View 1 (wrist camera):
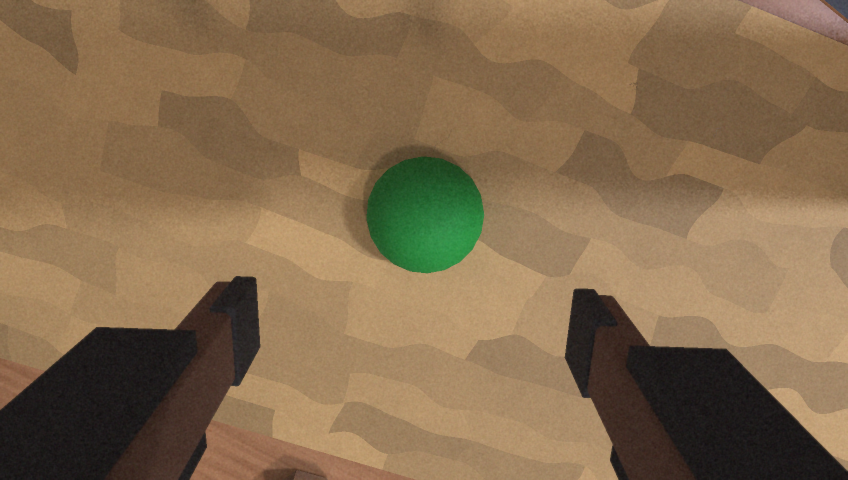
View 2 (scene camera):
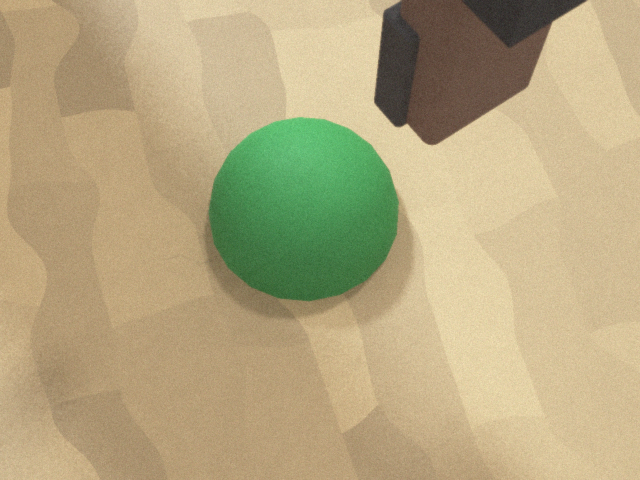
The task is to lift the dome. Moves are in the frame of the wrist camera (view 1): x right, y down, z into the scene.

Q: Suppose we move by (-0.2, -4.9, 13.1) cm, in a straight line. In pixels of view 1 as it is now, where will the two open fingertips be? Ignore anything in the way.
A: (327, 183) and (499, 189)

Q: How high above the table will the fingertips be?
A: -0.8 cm

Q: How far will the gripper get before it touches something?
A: About 13.3 cm
